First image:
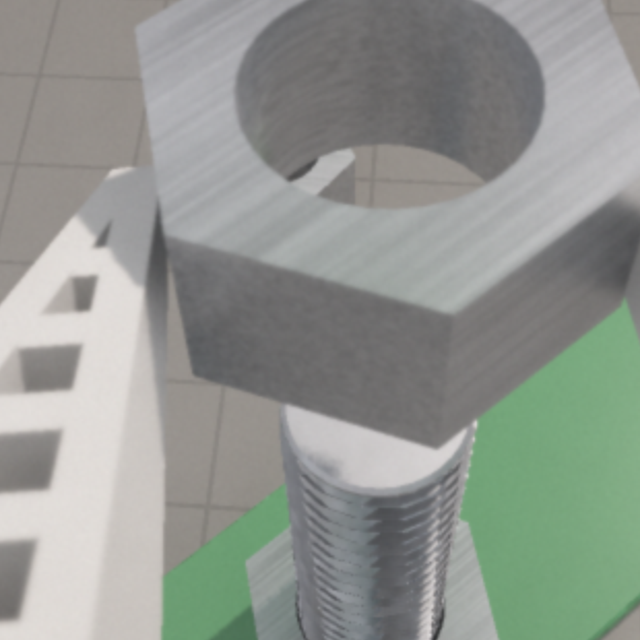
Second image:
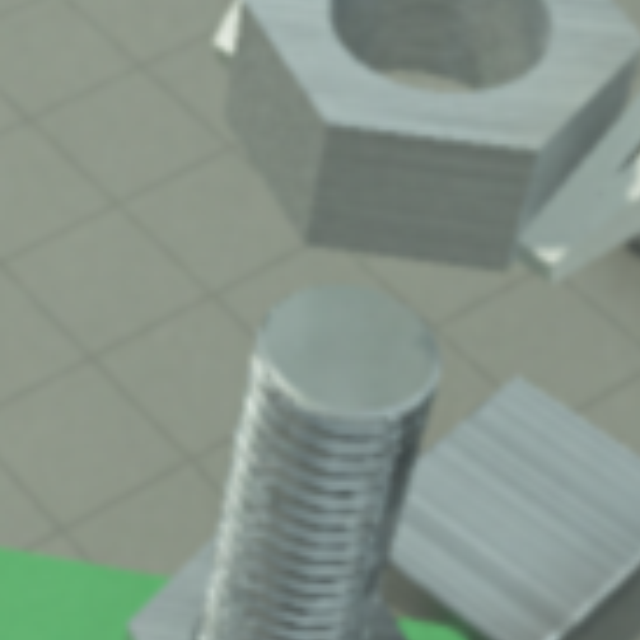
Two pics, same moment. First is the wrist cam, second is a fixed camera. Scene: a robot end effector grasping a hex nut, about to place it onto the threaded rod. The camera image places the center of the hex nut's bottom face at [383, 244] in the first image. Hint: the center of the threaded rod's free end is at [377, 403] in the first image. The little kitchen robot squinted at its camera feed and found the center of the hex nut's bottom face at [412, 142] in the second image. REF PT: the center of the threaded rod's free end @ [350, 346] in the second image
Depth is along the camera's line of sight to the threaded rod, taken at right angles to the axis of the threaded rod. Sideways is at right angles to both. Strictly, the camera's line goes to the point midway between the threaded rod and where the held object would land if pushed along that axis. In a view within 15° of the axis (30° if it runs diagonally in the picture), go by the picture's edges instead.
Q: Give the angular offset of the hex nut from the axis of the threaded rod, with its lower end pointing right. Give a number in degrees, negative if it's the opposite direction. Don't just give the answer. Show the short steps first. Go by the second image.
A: Lower end at [412, 142]
10 mm back along its center line: [428, 70]
If it were straight, that would be at [430, 69]
The difference has a component of 1.8 px left
At about 10.78 px/mm, that's 1.8 / 10.78 = 0.2 mm
Its rear end leans asin(0.2 / 10) = 1° that way, so its lower end points right
Answer: 1
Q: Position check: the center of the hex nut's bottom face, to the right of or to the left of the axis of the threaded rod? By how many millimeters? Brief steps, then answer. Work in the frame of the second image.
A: Lower end at [412, 142], threaded rod at [350, 346]
Gap along the axis ≈ 29.6 mm
Pushed straight on, it lands at [364, 338]
Its miss has a component of 11.9 px right
Scale that way ≈ 9.64 px/mm
Offset = 11.9 / 9.64 = 1.2 mm
Answer: 1.2 mm right
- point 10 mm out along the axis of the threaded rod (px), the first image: [379, 351]
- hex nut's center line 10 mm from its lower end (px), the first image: [386, 158]
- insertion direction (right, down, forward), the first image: [0.04, 0.51, 0.86]
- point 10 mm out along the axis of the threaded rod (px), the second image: [365, 284]
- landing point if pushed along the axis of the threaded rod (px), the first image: [376, 422]
